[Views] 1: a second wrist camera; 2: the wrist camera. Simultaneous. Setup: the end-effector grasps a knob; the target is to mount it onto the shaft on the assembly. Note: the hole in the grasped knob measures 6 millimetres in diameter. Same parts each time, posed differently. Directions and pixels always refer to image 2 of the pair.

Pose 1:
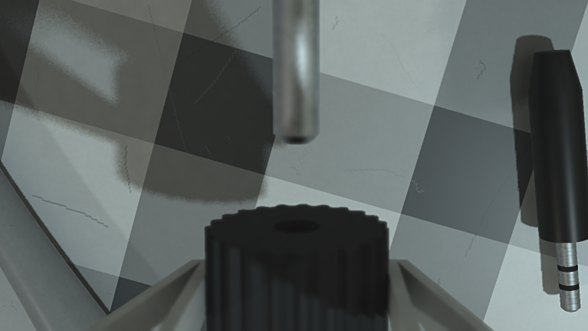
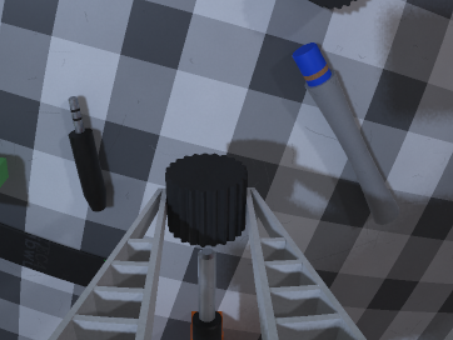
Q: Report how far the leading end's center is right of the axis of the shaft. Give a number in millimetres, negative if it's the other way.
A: 0.0
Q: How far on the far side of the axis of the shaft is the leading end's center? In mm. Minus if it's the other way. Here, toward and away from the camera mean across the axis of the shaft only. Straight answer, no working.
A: 0.0
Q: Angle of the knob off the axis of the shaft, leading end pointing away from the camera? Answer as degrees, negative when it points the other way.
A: 0
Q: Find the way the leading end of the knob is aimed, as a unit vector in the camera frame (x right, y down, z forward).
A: [0.01, 0.96, 0.27]

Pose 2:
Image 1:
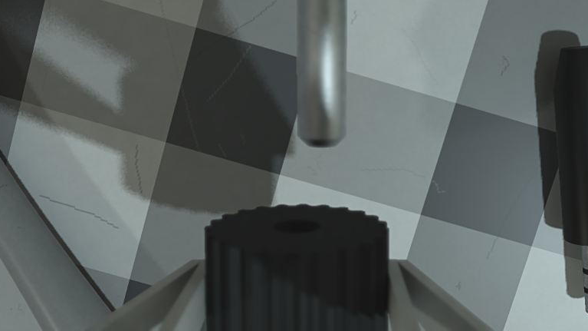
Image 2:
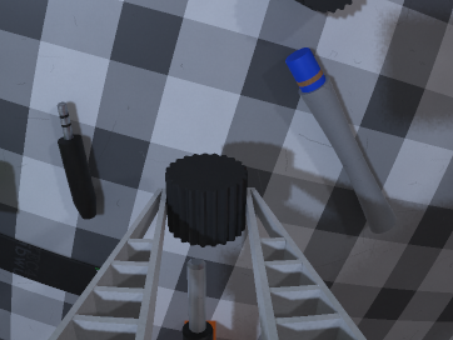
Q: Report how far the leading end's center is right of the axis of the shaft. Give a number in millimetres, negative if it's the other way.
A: 3.2
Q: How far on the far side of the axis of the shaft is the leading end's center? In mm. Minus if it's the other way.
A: 4.3
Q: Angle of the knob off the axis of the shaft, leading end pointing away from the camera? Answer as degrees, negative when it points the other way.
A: 1
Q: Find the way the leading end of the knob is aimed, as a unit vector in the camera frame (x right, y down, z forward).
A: [0.01, 0.96, 0.27]

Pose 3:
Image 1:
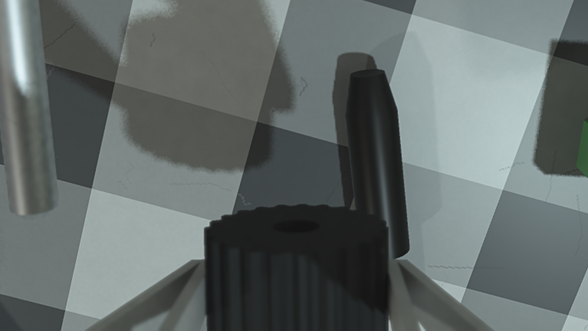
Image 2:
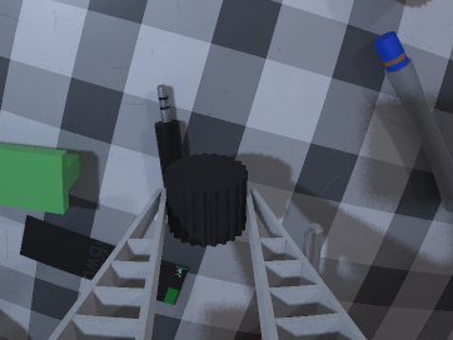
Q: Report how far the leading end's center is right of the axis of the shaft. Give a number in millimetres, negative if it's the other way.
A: -31.9
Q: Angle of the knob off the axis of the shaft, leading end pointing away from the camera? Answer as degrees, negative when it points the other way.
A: 8
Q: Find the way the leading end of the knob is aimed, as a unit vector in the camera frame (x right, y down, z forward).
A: [0.02, 0.96, 0.27]

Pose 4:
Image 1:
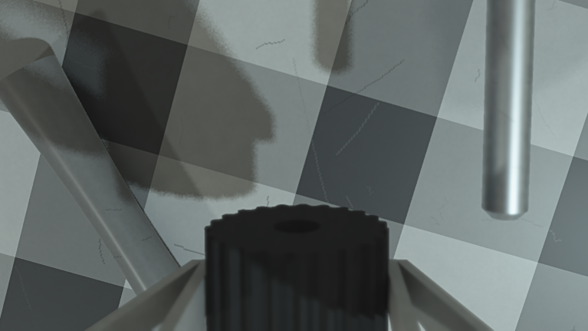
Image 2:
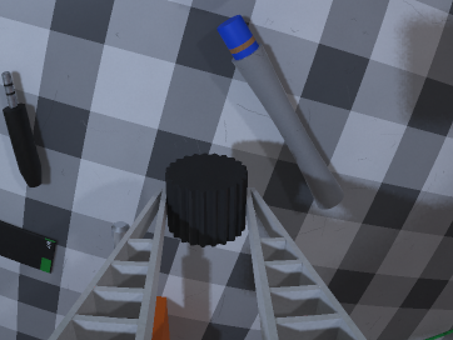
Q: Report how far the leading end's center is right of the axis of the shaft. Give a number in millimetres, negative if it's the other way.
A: 25.7
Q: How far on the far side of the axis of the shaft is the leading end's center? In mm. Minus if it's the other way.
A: -3.5
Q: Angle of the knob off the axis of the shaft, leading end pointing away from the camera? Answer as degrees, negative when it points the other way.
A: 0
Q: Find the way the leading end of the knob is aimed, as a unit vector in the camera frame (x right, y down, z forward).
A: [0.01, 0.96, 0.27]
